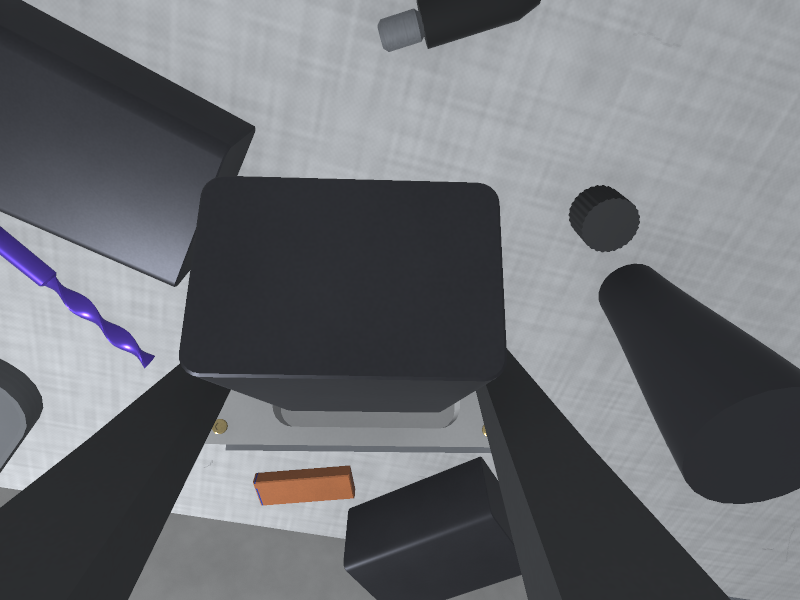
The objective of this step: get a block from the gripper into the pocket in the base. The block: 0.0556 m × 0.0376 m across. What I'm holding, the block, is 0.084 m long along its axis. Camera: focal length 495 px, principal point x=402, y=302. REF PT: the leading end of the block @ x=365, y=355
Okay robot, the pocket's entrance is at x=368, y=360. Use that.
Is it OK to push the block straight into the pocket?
Yes. It's lined up and straight, so slide it straight in.
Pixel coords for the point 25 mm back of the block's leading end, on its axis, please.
x=362, y=340
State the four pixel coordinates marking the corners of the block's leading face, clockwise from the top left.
x=288, y=301, x=445, y=304, x=446, y=411, x=280, y=409
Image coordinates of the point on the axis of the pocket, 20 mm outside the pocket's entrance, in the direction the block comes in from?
x=365, y=349
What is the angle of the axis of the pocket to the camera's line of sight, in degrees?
10
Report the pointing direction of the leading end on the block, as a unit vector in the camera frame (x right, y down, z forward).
[-0.03, 0.28, 0.96]
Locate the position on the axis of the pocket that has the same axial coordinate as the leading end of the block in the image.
x=368, y=360
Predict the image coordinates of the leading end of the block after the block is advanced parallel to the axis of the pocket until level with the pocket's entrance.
x=365, y=355
